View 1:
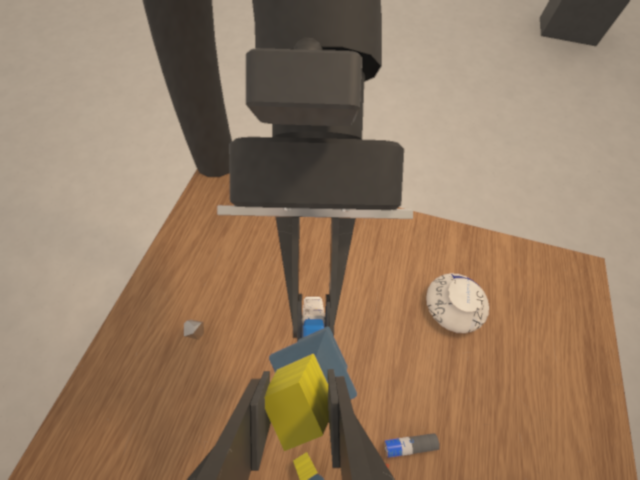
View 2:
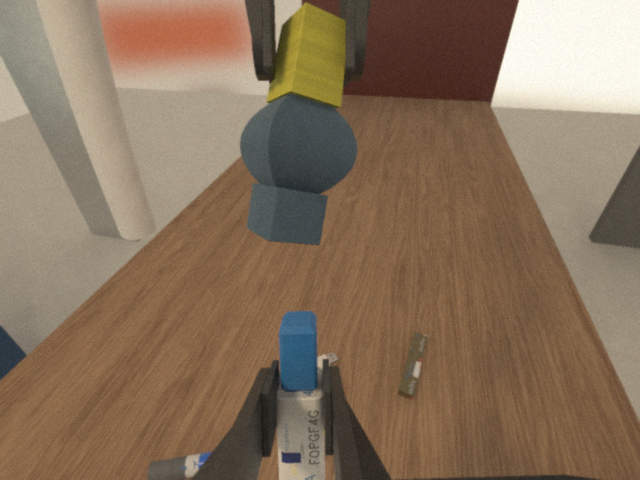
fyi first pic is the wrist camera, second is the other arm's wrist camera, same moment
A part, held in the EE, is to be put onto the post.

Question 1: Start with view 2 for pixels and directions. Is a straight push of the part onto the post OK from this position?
No. Tilt the part's tail end 11 degrees left, pivoting on its leading end. Turn it 27 degrees clockwise, as seen from its tail end. Shift the part 4.8 mm right and 1.1 mm farther from the camera. Then guide it straight on.
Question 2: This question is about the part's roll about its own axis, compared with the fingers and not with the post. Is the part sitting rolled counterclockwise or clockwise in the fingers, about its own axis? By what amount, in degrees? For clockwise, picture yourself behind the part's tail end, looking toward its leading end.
Counterclockwise, 25 degrees
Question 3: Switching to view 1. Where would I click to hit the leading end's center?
[323, 353]
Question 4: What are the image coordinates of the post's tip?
[313, 341]
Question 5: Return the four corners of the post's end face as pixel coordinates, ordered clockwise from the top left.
[306, 329], [321, 329], [320, 353], [305, 352]
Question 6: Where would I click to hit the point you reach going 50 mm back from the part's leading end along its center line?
[302, 395]
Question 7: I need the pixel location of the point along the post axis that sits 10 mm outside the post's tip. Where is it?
[313, 345]
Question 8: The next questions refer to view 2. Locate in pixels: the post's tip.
[298, 318]
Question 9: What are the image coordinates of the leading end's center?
[281, 236]
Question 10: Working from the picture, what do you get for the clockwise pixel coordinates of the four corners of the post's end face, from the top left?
[287, 311], [311, 310], [311, 325], [283, 326]
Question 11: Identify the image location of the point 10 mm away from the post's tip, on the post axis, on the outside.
[297, 290]
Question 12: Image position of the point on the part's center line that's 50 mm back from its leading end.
[305, 79]
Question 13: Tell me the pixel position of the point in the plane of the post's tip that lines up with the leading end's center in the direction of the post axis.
[284, 320]
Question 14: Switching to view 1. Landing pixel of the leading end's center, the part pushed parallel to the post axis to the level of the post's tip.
[321, 338]
